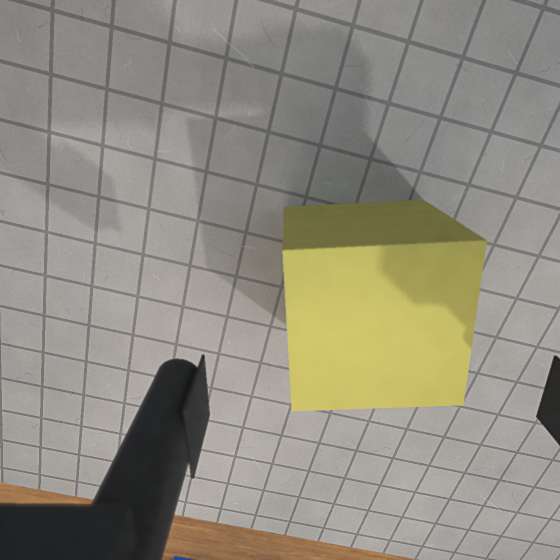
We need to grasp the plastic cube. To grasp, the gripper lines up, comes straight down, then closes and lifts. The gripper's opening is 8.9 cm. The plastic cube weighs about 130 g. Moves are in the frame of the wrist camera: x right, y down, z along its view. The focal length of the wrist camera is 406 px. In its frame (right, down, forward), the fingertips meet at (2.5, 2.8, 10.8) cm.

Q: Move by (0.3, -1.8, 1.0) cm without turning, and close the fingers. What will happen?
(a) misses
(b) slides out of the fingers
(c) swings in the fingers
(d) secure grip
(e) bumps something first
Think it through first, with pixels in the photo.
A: Open fingertips: (225, 314) and (534, 314)
Their height above the table: 4.6 cm
Way in: clear.
The fingers overlap it by 0.5 cm from their tips.
Width at the pads: 5.2 cm
Once gripped, the pads press on it head-on.
Weight: about 130 g
Center of mass: (363, 295), 0.3 cm horizontally from the middle of where it's gripped
The pads can hold that.
Answer: d

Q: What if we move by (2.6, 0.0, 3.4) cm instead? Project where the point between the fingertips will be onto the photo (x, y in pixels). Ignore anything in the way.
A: (426, 360)

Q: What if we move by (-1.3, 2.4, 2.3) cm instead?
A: (318, 444)

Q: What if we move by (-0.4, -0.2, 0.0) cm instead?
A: (361, 379)

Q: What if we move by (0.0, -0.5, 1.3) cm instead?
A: (365, 356)

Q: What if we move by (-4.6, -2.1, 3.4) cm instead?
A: (219, 300)

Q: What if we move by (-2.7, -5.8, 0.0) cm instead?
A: (271, 166)
